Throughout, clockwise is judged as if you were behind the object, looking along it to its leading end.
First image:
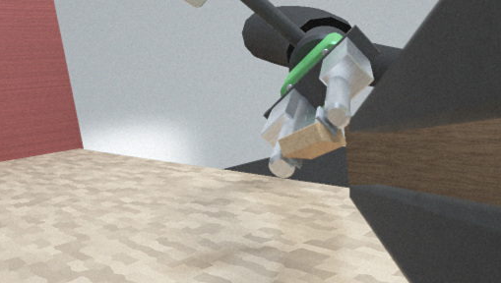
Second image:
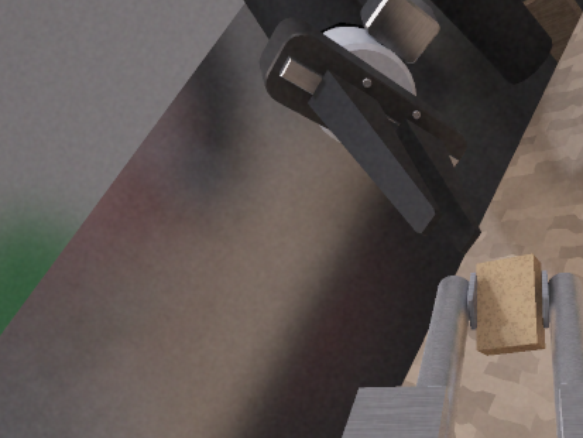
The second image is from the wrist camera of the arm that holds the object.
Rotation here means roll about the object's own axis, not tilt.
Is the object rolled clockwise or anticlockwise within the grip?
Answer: Anticlockwise
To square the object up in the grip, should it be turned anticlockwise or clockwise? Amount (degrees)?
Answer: 18.2° clockwise
